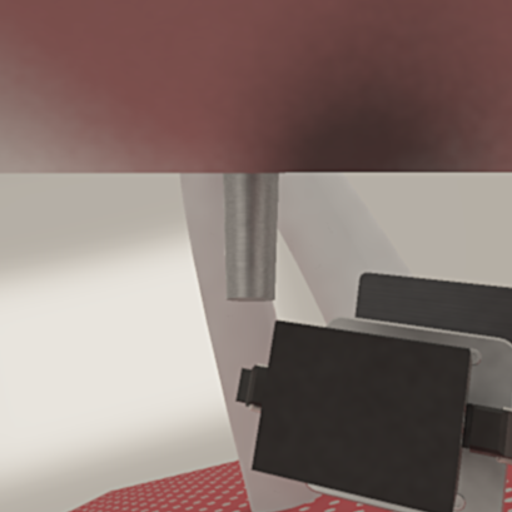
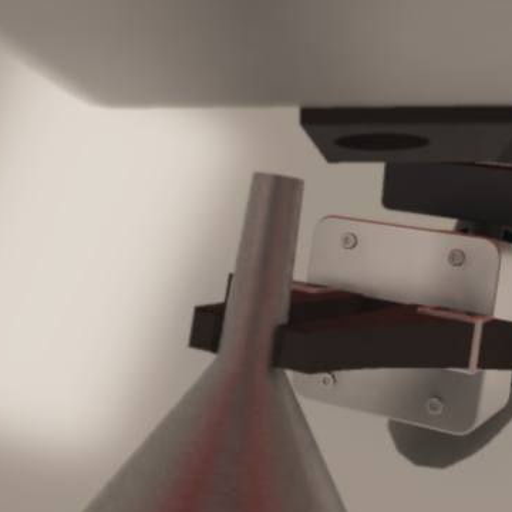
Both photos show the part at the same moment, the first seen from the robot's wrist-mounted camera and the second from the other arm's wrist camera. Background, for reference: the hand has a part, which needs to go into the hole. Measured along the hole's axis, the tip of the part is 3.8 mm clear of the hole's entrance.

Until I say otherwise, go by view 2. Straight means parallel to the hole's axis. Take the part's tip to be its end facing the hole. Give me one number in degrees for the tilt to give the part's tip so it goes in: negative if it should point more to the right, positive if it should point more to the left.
+9°
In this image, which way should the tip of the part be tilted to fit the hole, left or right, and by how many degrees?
Left, 9 degrees
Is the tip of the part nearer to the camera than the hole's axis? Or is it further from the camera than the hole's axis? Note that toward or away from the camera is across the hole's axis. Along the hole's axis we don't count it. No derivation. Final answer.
Further
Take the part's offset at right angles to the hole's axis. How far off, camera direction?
17 mm too far from the camera.
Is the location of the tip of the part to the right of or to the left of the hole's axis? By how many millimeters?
Left, 19 mm
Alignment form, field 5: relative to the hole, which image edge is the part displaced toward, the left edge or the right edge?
Left edge
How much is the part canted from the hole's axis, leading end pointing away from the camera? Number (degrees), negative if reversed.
-4
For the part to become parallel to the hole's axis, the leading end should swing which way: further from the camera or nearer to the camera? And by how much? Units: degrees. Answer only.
Further, 4°
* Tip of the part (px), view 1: (250, 299)
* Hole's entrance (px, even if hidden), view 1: (360, 338)
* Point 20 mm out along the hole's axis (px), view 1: (373, 249)
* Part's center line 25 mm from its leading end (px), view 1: (250, 183)
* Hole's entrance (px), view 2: (381, 142)
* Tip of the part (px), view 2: (278, 176)
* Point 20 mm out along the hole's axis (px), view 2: (382, 255)
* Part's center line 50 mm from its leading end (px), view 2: (238, 429)
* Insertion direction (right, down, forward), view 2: [-0.01, -0.99, 0.10]
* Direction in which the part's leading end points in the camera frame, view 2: [0.15, -0.99, 0.05]
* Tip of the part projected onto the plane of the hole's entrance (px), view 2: (279, 157)
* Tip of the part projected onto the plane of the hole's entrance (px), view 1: (247, 317)
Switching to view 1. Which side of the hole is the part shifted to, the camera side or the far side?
The camera side, 10 mm.
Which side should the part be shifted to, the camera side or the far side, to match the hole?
The far side, 10 mm.
